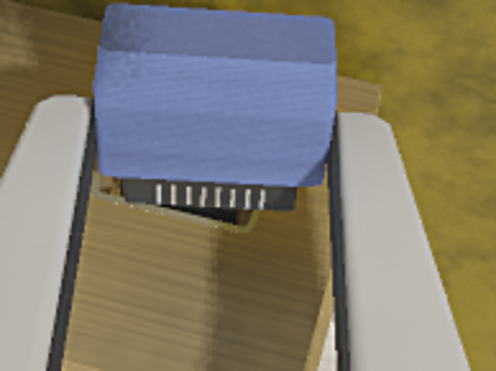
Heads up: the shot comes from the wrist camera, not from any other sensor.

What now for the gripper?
Tilt the gripped plug's back end 4.0° left and 7.9° toward the camera, pivoting on its leading end. Turn it 15.0° clockwise, as seen from its back end. Move the gripped plug 0.0044 m left and 0.0085 m away from the camera. Then slide it straight in.

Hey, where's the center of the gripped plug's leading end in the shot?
[210, 191]

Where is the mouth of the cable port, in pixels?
[178, 190]

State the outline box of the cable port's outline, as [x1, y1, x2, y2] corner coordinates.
[95, 154, 260, 228]

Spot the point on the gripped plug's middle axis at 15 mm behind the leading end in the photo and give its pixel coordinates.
[215, 107]

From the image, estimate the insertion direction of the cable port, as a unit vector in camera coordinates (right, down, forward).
[-0.05, 0.60, 0.80]

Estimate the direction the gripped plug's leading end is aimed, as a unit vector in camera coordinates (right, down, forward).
[-0.10, 0.71, 0.70]

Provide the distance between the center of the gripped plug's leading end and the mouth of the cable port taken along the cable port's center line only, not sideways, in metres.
0.0121

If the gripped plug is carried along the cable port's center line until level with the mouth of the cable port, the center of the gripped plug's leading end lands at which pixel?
[213, 239]

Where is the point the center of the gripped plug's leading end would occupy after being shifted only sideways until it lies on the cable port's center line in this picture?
[173, 140]

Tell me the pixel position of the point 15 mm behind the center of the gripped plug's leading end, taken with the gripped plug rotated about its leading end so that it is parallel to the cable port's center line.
[207, 120]
